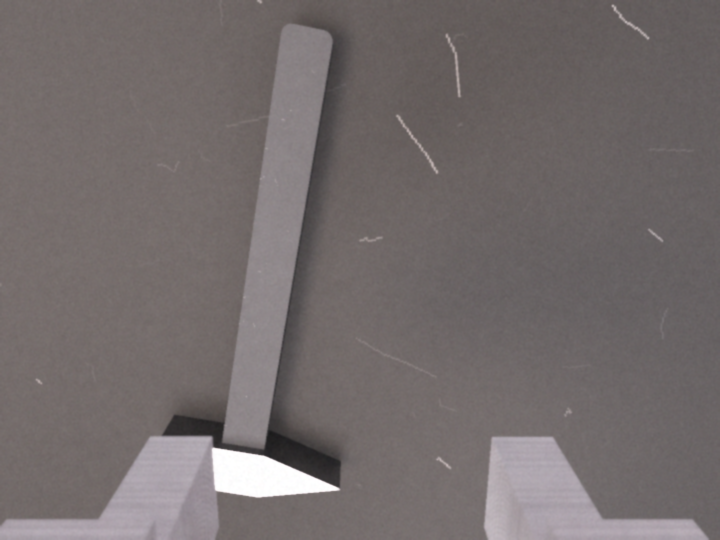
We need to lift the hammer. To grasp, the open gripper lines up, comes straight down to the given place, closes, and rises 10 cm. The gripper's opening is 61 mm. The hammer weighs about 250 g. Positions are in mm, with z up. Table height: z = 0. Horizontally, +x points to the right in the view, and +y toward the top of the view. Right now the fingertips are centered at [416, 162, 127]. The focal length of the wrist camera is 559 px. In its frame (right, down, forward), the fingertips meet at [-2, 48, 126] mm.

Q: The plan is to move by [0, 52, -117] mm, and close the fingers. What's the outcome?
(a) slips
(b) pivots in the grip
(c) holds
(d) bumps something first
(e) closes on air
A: d
